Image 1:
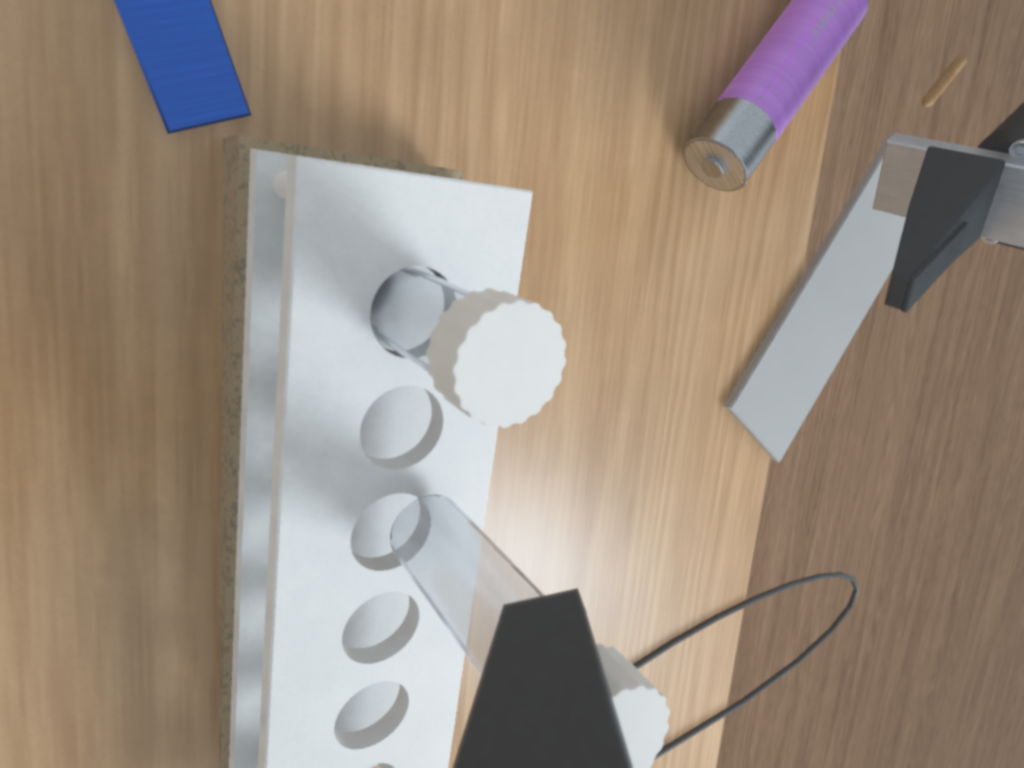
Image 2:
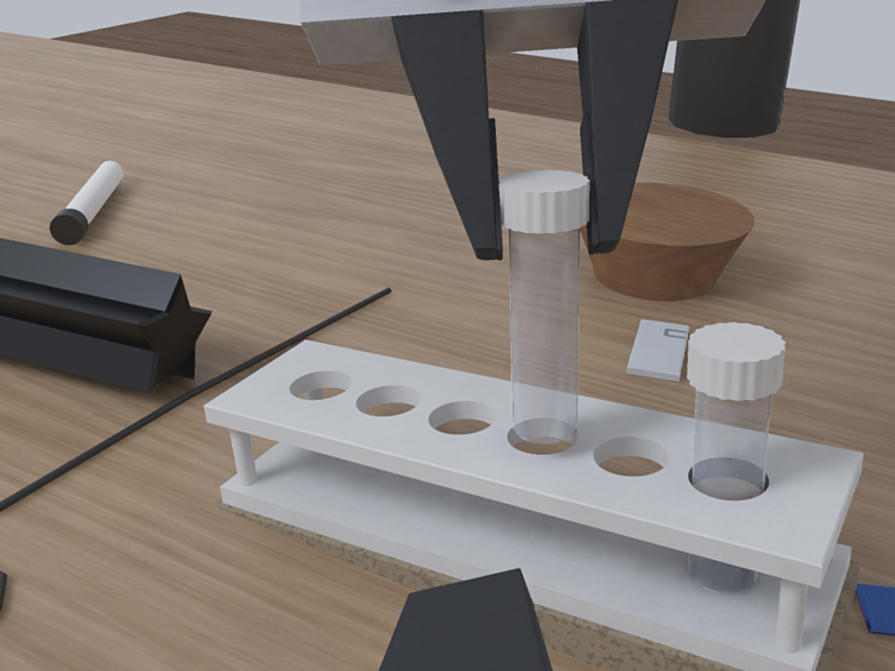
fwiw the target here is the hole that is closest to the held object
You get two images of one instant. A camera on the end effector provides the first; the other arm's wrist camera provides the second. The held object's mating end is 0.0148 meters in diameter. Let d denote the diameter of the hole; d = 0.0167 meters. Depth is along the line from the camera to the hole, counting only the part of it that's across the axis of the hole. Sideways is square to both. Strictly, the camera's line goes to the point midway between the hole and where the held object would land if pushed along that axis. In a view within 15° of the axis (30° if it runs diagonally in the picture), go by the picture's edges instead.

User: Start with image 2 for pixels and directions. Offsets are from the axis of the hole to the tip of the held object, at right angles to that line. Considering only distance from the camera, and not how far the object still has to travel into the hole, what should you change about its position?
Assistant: Move it farther from the camera
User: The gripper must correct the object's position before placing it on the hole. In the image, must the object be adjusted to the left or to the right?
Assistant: To the left
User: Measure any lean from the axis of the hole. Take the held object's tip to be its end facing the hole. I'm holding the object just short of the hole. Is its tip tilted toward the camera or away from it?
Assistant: Toward the camera.
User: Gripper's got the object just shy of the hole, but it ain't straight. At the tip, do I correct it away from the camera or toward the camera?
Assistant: Away
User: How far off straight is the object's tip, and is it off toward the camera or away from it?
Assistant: 1.8°, toward the camera
